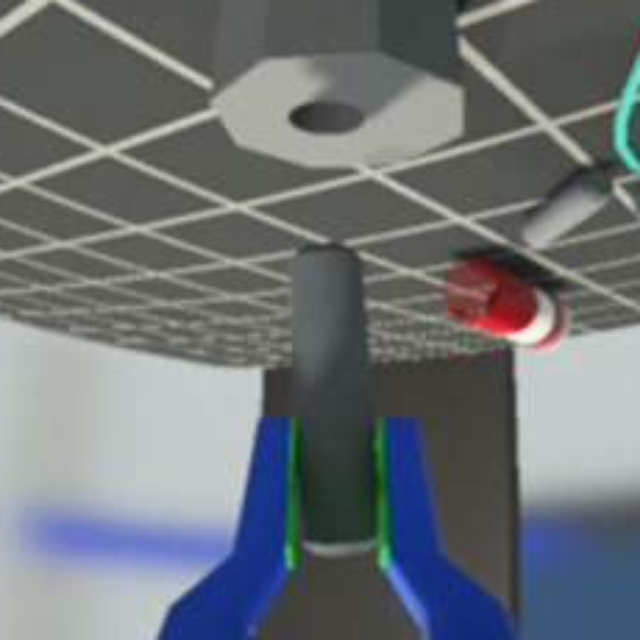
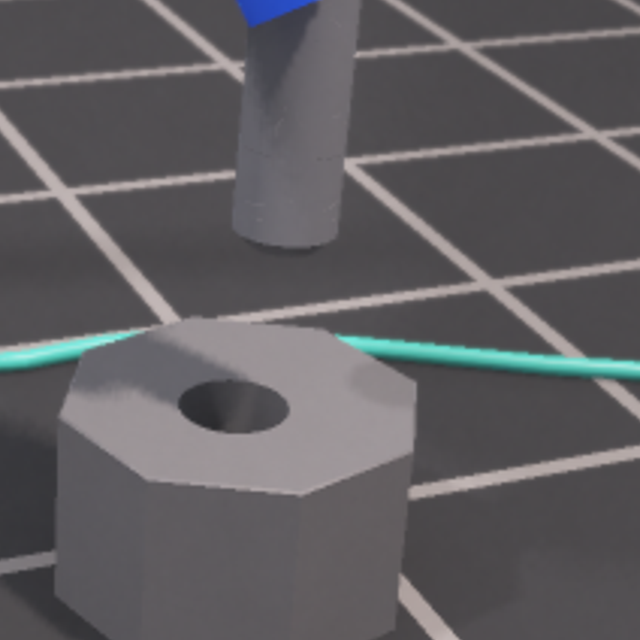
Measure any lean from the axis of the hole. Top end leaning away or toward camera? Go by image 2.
away
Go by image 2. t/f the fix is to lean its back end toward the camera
true
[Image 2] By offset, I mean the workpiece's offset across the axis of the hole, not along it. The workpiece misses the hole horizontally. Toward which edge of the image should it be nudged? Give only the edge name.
left
